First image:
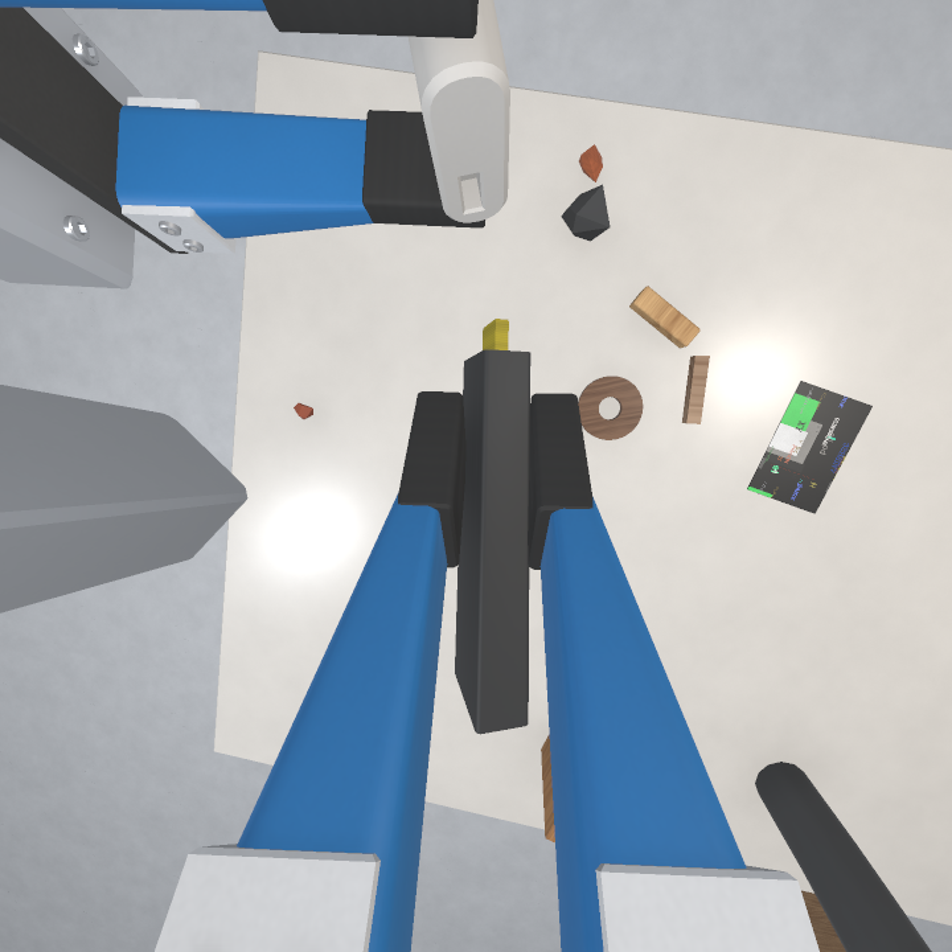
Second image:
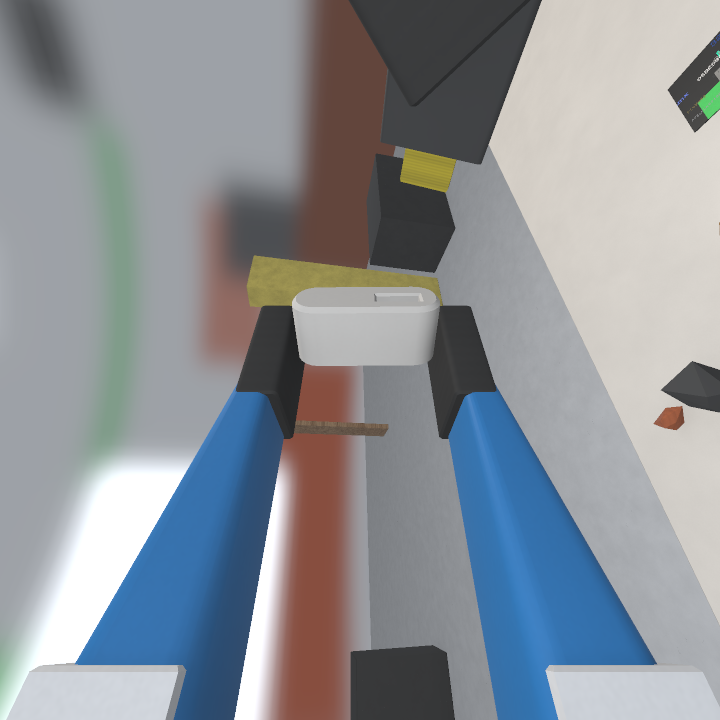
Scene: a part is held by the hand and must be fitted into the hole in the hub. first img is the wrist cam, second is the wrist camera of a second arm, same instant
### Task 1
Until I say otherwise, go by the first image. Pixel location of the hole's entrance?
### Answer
(472, 194)

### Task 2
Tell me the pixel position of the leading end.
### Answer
(495, 323)

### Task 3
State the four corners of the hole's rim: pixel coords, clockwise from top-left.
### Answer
(460, 178), (480, 174), (482, 209), (465, 212)

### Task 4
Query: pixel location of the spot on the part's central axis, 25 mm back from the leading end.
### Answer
(492, 447)

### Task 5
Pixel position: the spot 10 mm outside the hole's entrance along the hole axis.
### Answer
(481, 245)

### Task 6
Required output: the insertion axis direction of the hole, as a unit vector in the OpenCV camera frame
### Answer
[-0.18, -0.98, 0.00]

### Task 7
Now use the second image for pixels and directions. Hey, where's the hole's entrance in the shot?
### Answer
(398, 297)

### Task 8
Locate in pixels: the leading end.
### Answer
(424, 184)

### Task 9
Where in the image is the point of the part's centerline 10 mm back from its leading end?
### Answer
(438, 124)

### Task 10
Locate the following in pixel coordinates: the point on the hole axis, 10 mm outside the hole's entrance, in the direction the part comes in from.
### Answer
(400, 255)

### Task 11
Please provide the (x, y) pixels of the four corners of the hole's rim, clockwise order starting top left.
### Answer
(376, 294), (418, 293), (420, 300), (376, 300)

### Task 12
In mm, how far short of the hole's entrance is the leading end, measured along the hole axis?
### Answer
24.1 mm

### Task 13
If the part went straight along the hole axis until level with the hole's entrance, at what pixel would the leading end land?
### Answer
(414, 297)

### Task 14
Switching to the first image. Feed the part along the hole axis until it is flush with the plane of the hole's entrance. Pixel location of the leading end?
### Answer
(473, 206)

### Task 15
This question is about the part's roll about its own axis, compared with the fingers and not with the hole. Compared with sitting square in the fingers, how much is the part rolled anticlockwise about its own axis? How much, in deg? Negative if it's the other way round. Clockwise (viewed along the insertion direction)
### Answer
-16.8

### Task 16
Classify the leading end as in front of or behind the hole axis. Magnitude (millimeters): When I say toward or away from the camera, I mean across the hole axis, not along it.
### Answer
Behind, 3.8 mm

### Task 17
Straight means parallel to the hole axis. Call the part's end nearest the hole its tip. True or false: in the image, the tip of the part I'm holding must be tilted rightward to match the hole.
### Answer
False

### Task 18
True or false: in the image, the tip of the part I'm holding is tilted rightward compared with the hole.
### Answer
True

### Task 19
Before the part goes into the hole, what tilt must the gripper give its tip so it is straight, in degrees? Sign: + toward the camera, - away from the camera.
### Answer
-6.5°

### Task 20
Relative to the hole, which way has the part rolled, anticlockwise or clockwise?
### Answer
Clockwise

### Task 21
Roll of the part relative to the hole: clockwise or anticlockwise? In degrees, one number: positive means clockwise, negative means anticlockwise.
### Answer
+16.8

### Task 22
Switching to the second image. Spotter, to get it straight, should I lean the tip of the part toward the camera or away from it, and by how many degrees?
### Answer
Toward the camera, 10.7°
